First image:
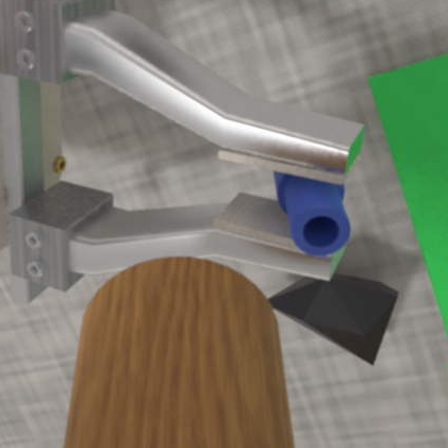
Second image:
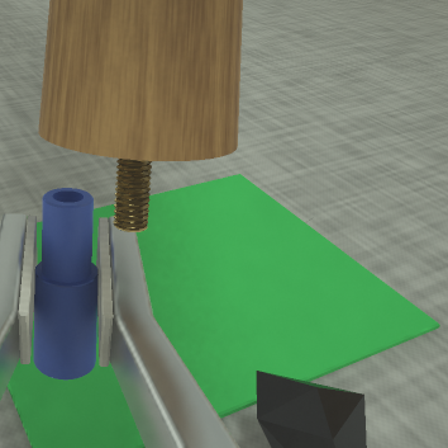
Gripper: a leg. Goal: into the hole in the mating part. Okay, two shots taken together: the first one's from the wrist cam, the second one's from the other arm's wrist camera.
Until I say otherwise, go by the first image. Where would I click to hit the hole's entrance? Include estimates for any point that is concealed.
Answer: (320, 231)
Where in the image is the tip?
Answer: (179, 285)
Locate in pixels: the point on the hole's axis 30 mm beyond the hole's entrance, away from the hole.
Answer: (347, 332)
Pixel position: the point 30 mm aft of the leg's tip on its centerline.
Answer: (179, 405)
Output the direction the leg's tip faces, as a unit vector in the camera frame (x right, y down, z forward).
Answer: [0.02, -0.41, 0.91]
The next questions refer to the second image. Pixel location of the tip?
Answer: (130, 226)
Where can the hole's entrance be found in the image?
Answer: (68, 196)
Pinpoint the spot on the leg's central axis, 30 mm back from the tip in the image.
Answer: (141, 49)
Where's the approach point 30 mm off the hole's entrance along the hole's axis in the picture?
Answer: (70, 55)
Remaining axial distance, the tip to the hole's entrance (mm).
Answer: 4.9 mm
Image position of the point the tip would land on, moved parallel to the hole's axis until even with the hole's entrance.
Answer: (129, 253)
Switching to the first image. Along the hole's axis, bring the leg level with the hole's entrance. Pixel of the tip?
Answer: (181, 271)
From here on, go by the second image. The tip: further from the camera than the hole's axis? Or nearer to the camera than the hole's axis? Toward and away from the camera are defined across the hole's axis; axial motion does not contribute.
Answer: Nearer
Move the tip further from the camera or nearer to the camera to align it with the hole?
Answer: Further
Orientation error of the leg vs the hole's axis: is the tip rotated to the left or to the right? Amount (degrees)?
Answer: Left, 1°
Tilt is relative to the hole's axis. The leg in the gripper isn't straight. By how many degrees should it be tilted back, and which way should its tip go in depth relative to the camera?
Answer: 4°, tip away from the camera
